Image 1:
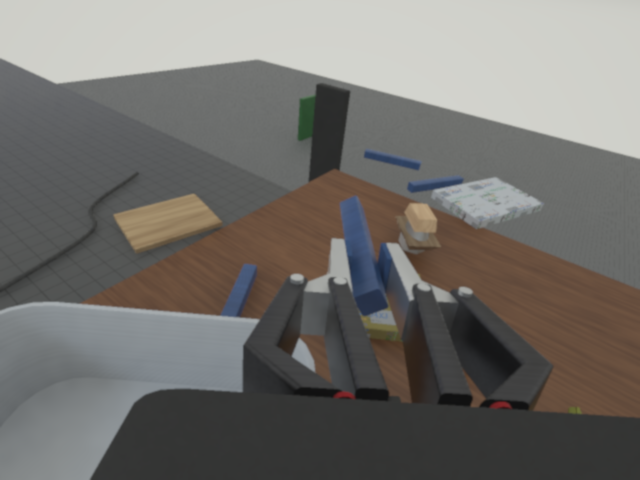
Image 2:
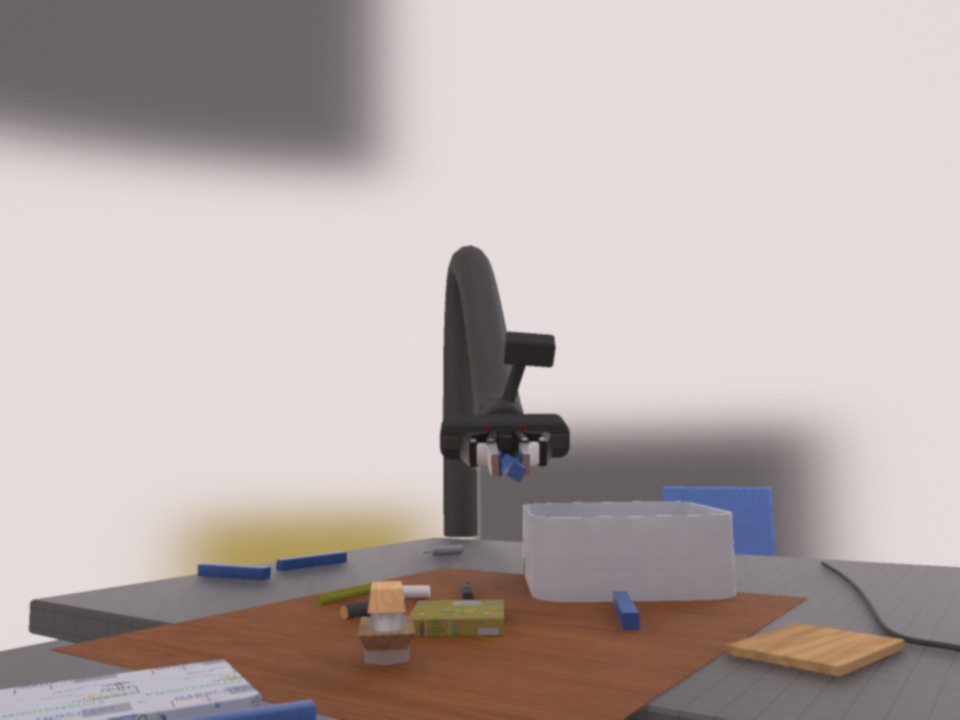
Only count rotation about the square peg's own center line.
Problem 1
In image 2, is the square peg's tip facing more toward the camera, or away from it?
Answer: toward

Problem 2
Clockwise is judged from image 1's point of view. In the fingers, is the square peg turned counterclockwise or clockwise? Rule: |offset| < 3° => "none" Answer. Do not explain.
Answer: counterclockwise

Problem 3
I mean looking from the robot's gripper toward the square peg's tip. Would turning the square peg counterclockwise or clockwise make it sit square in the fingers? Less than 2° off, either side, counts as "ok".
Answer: clockwise
